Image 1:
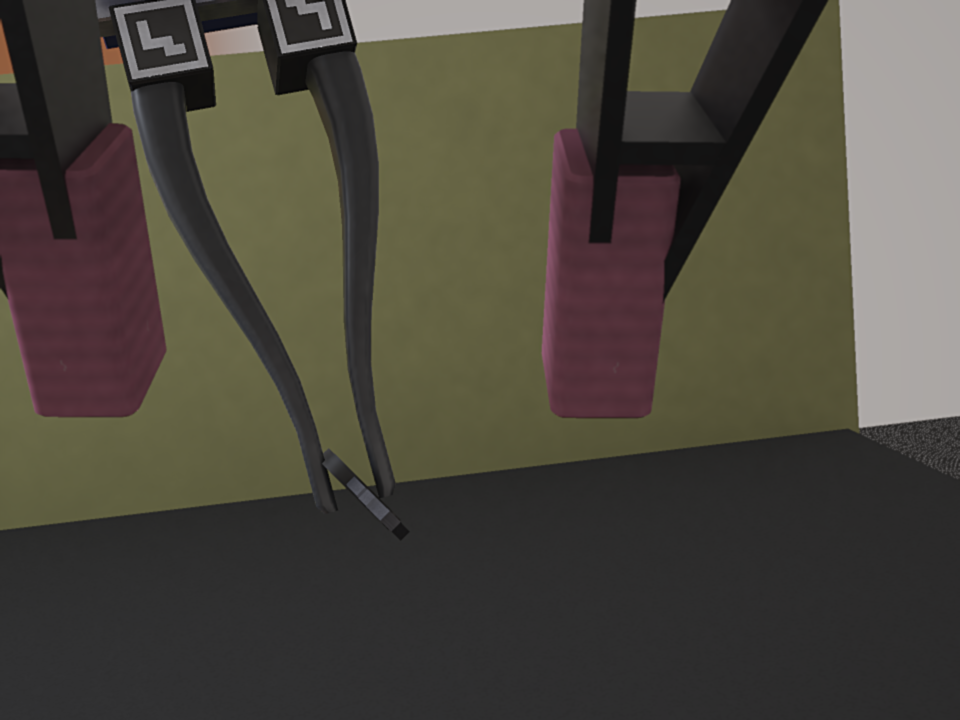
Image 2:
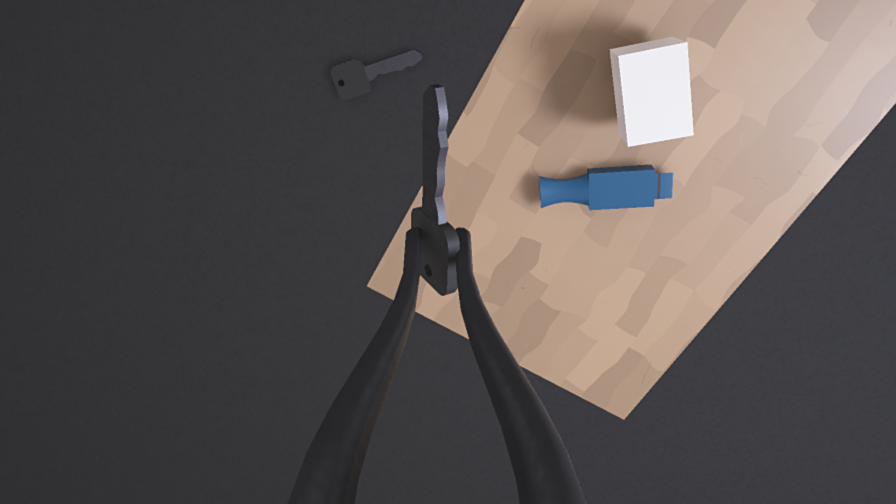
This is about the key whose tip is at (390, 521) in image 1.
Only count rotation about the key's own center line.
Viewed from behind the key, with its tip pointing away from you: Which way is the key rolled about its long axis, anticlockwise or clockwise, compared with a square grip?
Clockwise
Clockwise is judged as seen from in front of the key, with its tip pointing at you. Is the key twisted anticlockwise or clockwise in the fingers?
Anticlockwise
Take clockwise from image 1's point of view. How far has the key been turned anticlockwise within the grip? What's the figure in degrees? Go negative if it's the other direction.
+30
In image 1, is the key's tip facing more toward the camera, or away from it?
Toward
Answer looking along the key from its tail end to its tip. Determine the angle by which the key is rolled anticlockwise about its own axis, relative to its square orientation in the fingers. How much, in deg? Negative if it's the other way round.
-30
